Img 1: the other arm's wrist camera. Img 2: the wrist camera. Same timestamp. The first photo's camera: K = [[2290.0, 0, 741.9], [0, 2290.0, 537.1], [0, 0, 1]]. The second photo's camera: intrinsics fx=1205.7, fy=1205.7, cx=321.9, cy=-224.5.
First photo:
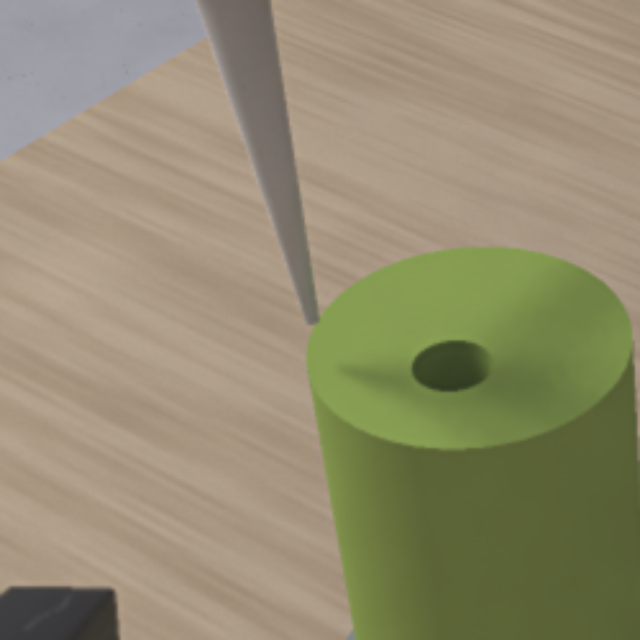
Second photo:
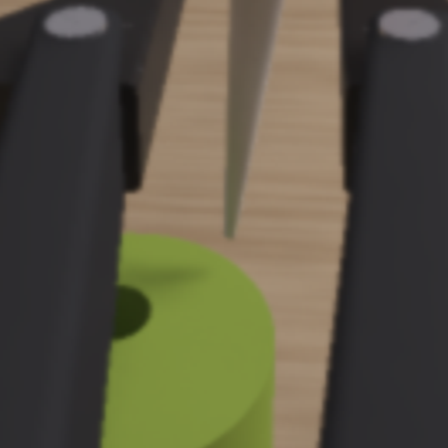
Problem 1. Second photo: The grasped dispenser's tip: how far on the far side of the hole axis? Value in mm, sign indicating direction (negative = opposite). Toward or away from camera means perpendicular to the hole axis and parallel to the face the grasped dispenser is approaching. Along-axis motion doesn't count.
6.4
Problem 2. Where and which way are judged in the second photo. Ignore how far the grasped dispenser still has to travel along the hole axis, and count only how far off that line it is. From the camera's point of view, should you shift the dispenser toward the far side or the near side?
The near side
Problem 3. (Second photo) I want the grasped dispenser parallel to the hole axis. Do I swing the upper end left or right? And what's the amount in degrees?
left, 5°
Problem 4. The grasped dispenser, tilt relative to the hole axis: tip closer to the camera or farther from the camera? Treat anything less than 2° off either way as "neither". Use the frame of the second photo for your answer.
neither
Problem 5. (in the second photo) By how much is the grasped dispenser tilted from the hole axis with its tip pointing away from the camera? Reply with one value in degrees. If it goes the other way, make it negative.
1
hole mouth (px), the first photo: [452, 365]
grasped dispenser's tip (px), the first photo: [312, 320]
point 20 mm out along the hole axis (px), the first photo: [436, 236]
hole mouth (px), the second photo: [112, 312]
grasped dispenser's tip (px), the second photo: [229, 234]
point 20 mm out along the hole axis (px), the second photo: [109, 186]
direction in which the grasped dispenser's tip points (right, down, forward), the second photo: [-0.12, 0.94, 0.31]
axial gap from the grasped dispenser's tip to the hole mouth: 6.3 mm
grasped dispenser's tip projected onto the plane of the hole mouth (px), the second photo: [229, 272]
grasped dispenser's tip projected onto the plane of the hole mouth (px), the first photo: [319, 360]
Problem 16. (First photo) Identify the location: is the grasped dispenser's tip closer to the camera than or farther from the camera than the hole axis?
farther
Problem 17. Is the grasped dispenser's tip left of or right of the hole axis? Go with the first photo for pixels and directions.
left
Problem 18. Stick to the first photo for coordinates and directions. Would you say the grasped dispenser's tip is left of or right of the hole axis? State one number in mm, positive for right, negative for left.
-16.5
